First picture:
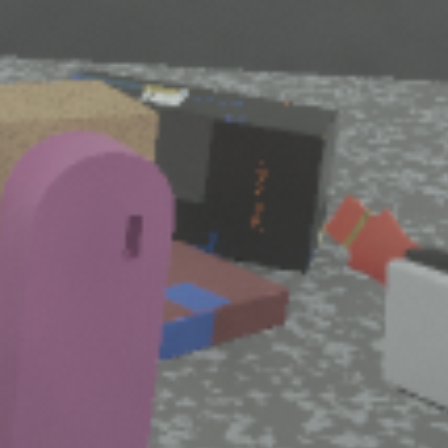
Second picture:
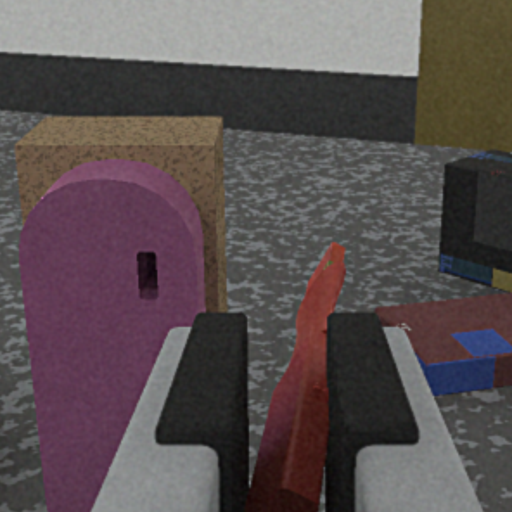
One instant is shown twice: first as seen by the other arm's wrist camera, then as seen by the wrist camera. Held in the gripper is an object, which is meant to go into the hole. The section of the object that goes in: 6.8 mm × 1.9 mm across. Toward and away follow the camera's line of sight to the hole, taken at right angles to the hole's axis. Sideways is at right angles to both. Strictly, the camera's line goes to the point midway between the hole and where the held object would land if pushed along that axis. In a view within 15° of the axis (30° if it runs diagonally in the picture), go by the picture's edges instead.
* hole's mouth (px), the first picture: [133, 238]
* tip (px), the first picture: [339, 214]
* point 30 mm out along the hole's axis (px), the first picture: [233, 308]
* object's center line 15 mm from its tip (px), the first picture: [387, 254]
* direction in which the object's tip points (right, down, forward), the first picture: [-0.30, -0.35, 0.89]
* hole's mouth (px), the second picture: [147, 275]
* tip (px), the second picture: [326, 264]
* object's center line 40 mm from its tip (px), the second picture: [291, 448]
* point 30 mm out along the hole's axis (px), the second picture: [113, 365]
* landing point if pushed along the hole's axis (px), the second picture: [321, 219]
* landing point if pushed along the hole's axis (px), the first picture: [272, 176]
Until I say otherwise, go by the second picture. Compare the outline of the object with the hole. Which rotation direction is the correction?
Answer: Counterclockwise
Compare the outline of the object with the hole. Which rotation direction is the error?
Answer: Clockwise
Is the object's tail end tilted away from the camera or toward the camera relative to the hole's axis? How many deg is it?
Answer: away, 5°
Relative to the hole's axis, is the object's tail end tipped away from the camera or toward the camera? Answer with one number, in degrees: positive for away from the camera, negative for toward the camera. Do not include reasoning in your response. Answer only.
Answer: 5
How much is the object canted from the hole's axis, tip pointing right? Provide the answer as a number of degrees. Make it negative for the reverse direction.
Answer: 6
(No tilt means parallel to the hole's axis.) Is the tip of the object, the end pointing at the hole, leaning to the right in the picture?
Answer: Yes
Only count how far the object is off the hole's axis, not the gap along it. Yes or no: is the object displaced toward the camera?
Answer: Yes
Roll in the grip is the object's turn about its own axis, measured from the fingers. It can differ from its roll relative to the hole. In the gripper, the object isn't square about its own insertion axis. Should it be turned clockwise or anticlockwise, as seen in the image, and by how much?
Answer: anticlockwise, 27°
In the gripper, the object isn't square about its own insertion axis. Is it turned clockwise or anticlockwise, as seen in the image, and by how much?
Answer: clockwise, 27°
